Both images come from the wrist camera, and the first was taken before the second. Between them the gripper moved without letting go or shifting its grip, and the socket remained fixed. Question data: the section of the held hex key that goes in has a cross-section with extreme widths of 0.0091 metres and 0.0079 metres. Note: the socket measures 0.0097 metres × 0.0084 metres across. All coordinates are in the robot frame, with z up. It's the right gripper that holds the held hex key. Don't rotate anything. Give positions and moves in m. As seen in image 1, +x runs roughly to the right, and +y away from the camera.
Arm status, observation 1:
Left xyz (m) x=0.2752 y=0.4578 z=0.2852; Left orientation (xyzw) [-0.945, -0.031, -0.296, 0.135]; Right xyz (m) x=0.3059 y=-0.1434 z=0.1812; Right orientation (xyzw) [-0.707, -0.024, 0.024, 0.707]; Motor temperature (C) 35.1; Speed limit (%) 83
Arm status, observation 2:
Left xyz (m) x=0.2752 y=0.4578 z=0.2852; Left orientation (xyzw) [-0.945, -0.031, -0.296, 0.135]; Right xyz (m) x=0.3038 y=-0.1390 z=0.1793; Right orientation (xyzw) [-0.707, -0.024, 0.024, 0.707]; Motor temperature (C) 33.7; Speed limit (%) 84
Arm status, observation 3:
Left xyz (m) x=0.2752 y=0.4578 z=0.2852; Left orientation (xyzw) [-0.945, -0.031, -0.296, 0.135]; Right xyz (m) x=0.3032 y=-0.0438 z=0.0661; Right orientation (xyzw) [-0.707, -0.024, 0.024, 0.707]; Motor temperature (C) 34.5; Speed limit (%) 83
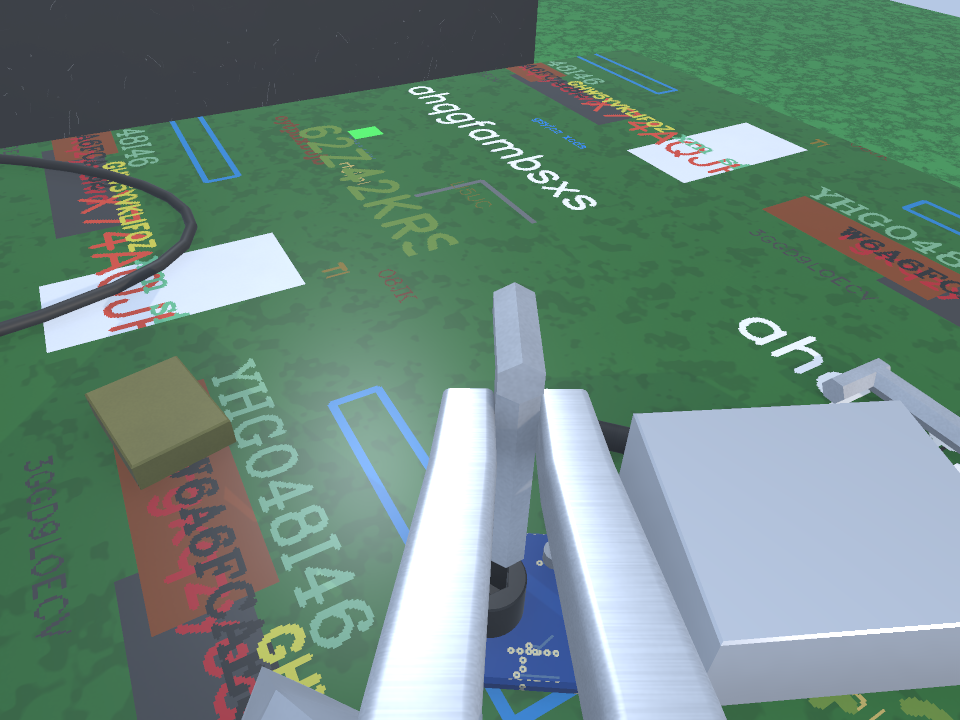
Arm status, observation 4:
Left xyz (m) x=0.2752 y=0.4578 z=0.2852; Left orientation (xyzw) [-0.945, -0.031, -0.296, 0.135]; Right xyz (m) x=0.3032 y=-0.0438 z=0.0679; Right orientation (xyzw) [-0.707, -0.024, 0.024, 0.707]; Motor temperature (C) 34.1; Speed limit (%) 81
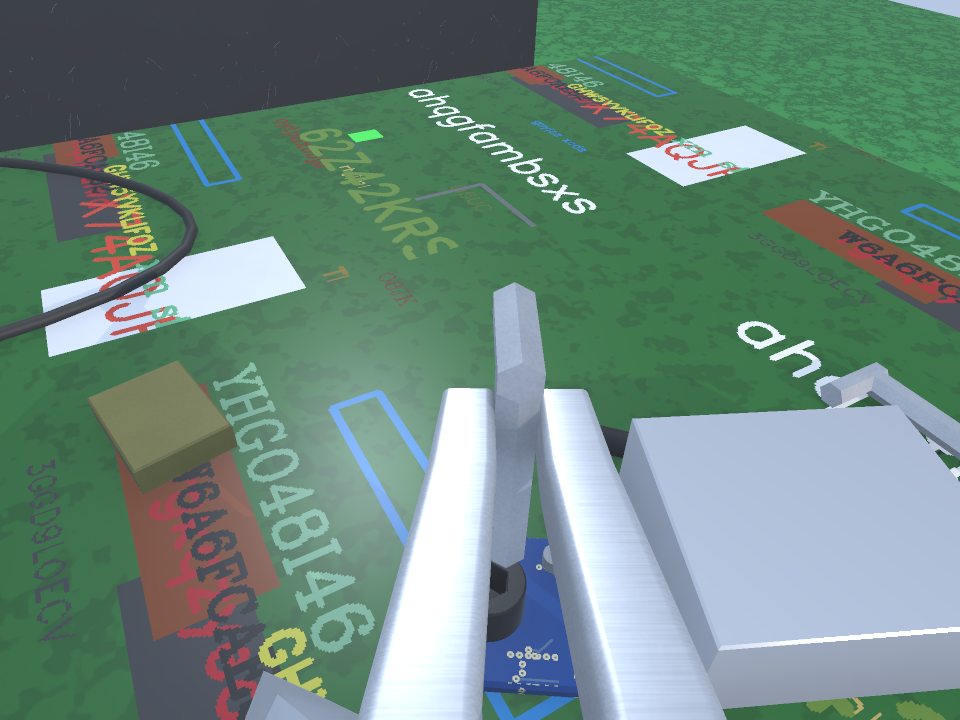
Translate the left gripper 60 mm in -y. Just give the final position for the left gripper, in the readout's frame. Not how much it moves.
x=0.2752 y=0.3978 z=0.2852

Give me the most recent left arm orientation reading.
[-0.945, -0.031, -0.296, 0.135]
